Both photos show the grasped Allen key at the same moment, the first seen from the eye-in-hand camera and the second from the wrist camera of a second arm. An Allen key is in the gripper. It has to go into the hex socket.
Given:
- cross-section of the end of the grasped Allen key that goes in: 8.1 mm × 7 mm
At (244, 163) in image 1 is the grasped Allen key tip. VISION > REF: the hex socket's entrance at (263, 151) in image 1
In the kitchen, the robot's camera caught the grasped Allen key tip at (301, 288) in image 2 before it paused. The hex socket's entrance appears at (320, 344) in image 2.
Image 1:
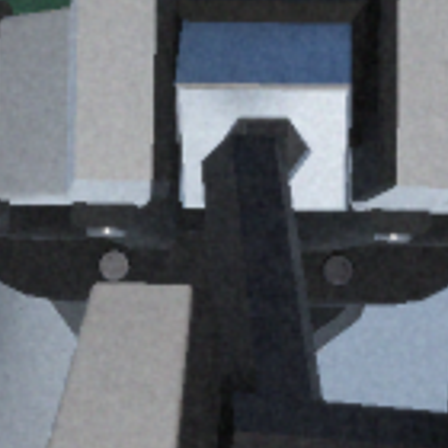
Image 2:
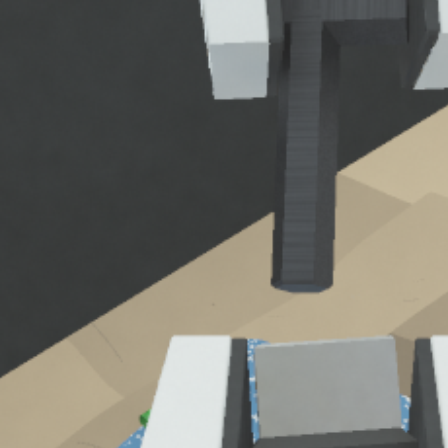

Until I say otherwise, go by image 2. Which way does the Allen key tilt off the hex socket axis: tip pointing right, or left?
left
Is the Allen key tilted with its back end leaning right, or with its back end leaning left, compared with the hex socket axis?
right
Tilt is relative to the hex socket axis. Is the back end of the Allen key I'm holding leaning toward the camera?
No.
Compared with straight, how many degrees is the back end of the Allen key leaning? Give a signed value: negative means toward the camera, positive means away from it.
+3°
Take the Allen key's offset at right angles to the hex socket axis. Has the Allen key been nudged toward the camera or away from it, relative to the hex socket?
Away from it
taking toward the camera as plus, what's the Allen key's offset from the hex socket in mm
-4.3 mm
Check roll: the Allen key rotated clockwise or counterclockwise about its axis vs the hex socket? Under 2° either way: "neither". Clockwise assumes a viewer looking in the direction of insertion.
clockwise
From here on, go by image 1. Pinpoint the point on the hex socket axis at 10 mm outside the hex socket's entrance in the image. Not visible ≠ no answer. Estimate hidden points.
(260, 218)
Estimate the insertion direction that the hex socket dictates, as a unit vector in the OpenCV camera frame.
[-0.01, -0.66, 0.75]
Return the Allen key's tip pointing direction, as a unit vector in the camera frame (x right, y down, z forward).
[-0.12, -0.61, 0.78]
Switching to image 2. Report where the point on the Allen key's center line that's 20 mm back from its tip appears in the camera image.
(307, 138)
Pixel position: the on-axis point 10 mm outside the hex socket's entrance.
(314, 264)
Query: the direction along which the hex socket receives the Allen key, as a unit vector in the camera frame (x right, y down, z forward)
[0.07, 0.99, -0.11]
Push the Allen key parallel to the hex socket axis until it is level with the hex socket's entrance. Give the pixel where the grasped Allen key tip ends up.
(306, 348)
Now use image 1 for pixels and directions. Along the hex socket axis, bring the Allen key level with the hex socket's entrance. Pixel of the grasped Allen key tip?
(247, 113)
